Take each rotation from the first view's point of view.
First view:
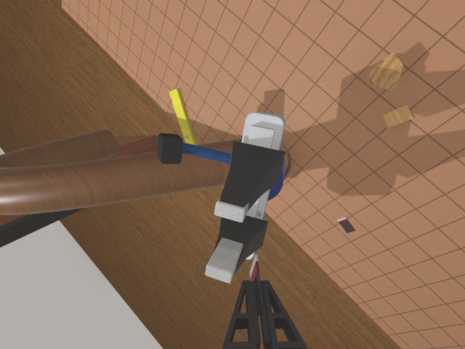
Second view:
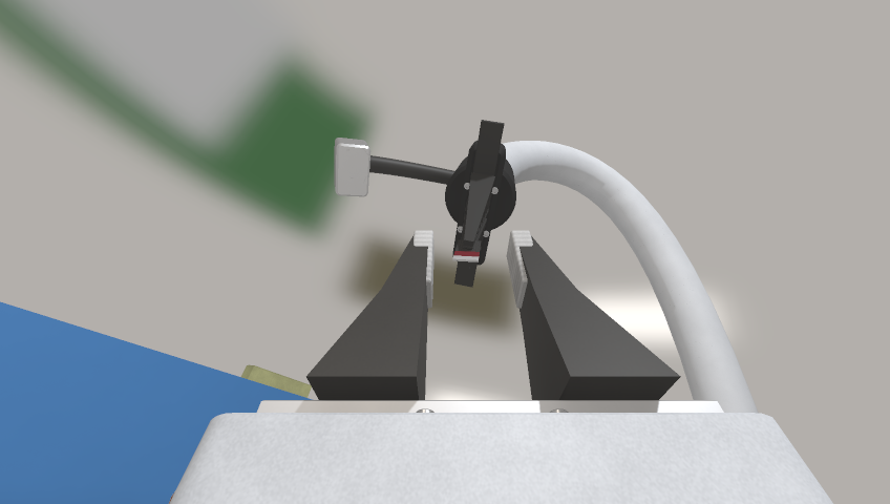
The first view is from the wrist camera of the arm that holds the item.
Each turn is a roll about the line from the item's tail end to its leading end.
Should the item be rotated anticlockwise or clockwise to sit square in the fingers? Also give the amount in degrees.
Anticlockwise, 8°
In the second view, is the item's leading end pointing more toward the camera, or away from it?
Toward
